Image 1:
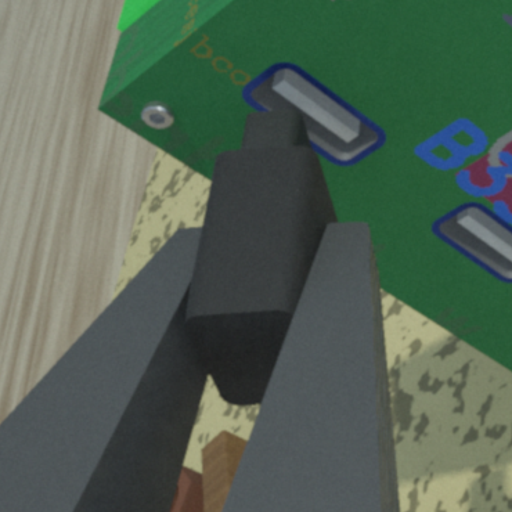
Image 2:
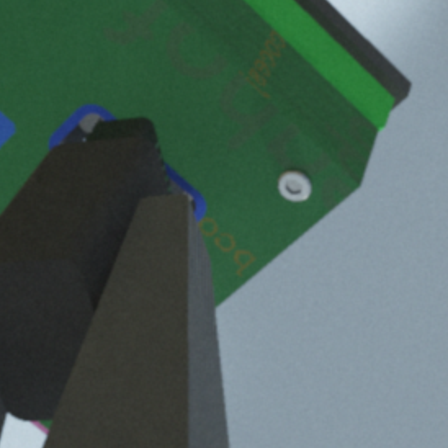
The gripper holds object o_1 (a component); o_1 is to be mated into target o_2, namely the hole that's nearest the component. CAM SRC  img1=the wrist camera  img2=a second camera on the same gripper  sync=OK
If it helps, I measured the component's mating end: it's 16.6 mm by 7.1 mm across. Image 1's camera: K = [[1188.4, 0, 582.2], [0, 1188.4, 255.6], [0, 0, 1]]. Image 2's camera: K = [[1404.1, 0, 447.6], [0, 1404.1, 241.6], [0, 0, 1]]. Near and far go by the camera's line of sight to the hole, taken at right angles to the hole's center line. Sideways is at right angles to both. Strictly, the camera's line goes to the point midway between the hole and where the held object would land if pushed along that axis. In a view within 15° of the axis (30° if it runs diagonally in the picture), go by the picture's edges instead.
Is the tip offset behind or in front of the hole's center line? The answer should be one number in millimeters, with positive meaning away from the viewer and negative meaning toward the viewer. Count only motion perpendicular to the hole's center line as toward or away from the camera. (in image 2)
-3.7
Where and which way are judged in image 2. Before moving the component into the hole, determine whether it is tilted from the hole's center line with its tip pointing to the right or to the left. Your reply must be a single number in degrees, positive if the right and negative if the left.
0
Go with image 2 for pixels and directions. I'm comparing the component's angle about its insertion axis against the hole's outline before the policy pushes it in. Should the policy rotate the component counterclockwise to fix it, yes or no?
Yes.
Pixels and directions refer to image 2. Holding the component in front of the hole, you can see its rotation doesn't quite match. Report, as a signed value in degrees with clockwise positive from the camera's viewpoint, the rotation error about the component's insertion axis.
+36 degrees
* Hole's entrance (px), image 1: (315, 116)
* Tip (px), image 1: (287, 155)
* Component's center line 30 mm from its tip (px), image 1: (260, 340)
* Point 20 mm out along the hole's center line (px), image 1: (301, 228)
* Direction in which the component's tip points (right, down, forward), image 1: [-0.05, -0.77, 0.64]
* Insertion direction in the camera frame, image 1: [-0.05, -0.77, 0.64]
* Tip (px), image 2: (140, 182)
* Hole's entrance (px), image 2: (128, 176)
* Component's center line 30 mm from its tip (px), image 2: (51, 326)
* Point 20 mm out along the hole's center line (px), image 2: (73, 262)
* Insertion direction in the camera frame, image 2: [0.10, -0.50, 0.86]
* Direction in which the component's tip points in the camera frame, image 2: [0.10, -0.50, 0.86]
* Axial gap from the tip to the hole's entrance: 5.3 mm
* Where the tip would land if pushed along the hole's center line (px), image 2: (153, 161)
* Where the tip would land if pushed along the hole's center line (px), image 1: (291, 127)
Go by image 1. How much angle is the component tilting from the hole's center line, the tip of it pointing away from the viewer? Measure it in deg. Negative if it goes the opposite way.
0
